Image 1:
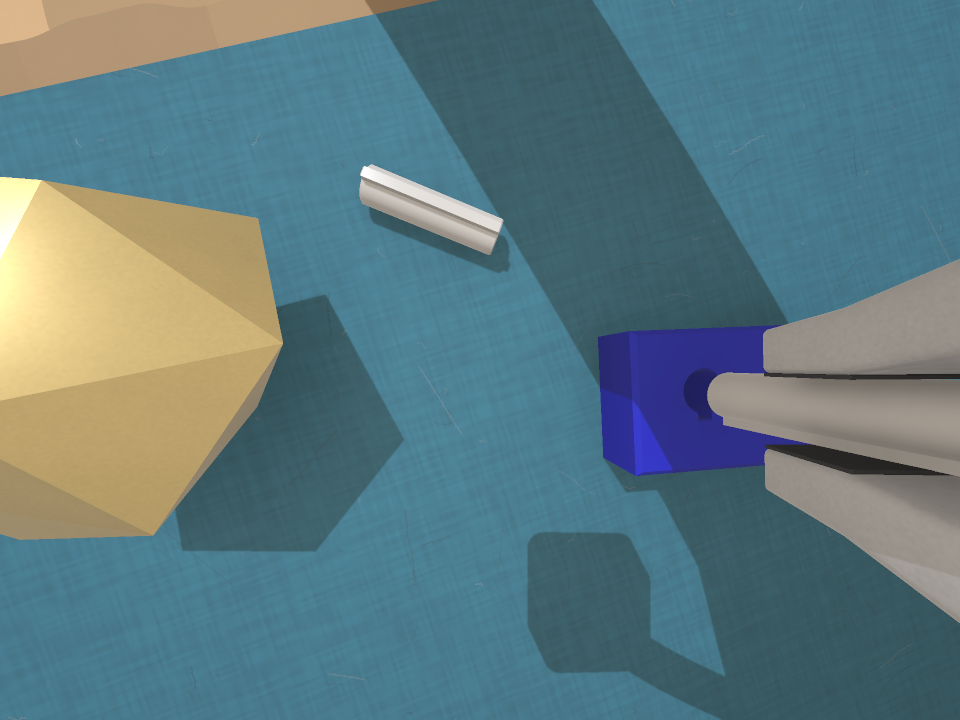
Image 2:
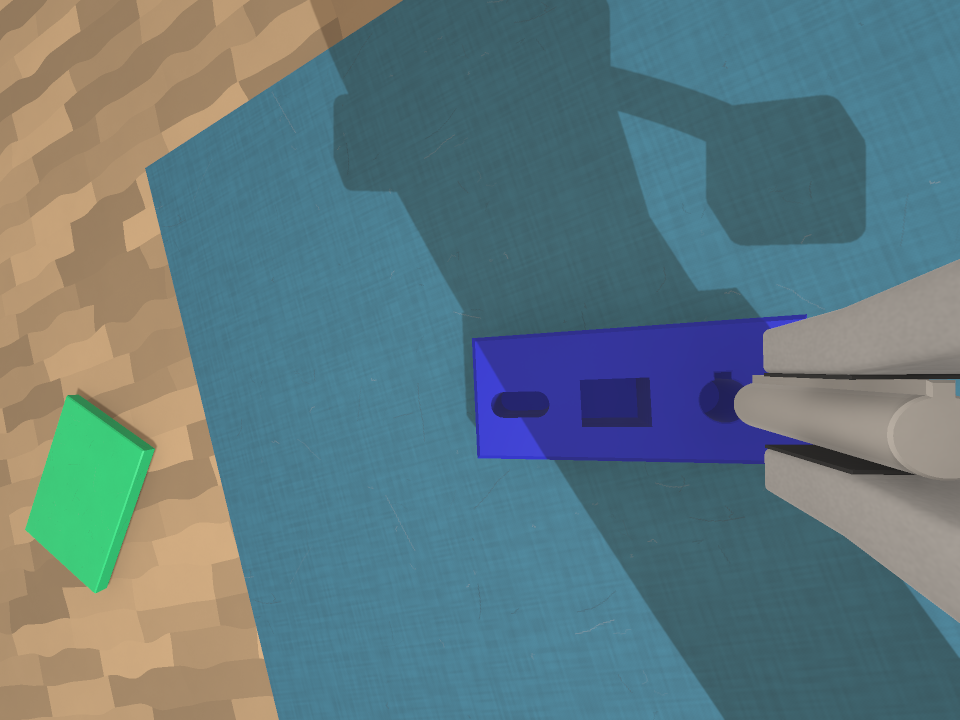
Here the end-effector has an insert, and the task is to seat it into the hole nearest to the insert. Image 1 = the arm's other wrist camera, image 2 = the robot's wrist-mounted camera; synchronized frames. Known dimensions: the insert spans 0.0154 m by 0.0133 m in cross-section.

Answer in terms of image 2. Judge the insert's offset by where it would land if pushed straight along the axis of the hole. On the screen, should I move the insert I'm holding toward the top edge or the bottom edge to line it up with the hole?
bottom
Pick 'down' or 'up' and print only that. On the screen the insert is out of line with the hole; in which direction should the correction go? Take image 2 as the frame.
down
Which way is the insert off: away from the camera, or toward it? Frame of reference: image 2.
away
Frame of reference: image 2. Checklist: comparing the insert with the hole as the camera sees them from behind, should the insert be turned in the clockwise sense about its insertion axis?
No
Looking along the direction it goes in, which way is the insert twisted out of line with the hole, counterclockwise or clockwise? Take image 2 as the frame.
It's twisted 2° clockwise out of line.
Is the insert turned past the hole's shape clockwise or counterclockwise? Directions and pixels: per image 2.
clockwise
